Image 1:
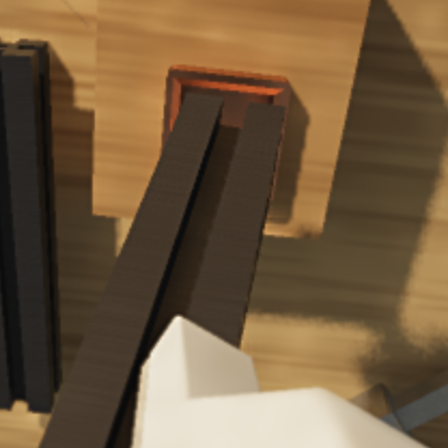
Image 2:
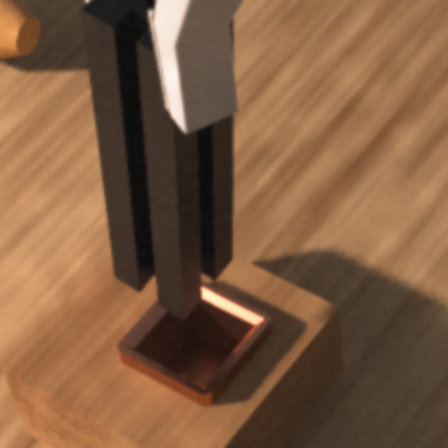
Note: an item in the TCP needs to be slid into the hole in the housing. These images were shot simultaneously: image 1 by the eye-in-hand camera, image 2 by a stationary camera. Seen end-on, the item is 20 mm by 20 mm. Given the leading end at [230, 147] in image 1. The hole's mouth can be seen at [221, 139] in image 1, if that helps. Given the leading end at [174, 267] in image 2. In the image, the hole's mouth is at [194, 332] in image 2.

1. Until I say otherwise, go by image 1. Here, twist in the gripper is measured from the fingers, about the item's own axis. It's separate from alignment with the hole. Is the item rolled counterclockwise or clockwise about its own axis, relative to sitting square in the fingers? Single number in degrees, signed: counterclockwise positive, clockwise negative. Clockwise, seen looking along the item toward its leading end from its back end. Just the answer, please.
26
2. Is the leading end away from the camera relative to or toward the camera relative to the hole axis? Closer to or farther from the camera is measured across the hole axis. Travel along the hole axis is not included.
toward
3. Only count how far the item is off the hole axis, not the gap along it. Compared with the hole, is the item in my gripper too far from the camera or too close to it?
It's too close to the camera.
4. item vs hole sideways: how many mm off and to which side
2 mm, right
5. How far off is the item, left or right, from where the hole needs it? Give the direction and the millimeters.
2 mm right
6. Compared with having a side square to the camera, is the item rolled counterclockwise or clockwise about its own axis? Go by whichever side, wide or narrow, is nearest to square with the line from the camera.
counterclockwise
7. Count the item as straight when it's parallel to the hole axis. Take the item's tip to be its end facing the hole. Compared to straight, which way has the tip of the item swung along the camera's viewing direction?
Toward the camera
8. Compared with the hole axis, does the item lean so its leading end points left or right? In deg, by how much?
6 degrees right
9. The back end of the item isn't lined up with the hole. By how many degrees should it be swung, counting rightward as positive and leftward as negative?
+6°
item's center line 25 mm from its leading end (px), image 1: [211, 210]
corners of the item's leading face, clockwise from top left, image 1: [186, 92], [286, 106], [270, 197], [180, 183]
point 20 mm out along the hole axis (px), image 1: [219, 167]
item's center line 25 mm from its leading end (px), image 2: [170, 214]
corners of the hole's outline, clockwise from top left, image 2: [185, 285], [254, 320], [203, 381], [133, 344]
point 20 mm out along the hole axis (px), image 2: [184, 281]
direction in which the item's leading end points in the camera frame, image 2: [-0.05, 0.47, 0.88]
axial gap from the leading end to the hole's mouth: 20 mm
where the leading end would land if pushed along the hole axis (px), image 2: [184, 319]
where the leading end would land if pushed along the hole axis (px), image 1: [232, 121]
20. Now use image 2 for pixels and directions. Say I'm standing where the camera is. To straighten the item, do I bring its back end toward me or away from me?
Away
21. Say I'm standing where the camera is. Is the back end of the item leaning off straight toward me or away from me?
Toward
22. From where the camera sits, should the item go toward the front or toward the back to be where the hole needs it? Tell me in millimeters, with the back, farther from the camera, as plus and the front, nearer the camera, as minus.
-4 mm
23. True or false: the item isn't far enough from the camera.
False
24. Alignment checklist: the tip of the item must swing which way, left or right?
right
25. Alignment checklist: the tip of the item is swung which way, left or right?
left
